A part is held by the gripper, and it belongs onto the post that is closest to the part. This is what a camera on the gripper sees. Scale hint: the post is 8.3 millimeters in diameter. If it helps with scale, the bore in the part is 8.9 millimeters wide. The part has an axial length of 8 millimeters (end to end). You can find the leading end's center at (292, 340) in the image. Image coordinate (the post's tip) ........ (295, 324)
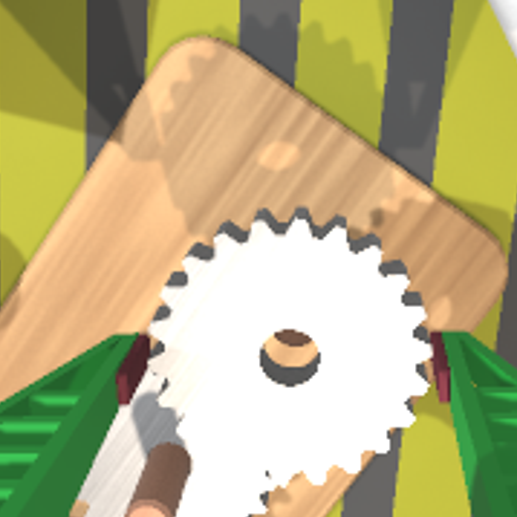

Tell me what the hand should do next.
It's lined up and straight, so slide it straight on.

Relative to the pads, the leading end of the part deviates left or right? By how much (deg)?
0°

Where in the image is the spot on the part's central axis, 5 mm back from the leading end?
(290, 351)

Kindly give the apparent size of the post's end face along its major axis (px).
41

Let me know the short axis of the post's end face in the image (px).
38

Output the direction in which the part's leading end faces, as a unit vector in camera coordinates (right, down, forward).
[-0.01, -0.34, 0.94]

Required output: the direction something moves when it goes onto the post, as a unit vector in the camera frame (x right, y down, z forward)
[0.00, -0.34, 0.94]

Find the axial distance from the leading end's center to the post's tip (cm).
0.8

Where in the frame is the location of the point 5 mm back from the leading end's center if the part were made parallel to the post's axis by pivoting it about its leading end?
(290, 351)

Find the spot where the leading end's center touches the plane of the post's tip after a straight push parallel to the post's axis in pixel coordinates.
(294, 324)
